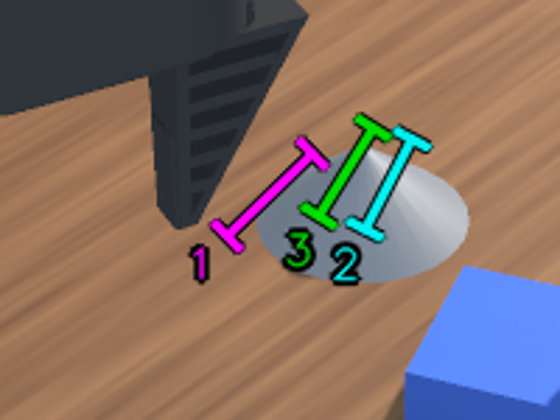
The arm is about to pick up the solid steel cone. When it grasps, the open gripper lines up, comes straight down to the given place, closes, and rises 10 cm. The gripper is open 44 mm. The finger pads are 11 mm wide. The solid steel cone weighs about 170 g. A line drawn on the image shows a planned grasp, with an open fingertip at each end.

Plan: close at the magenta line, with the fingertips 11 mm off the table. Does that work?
No
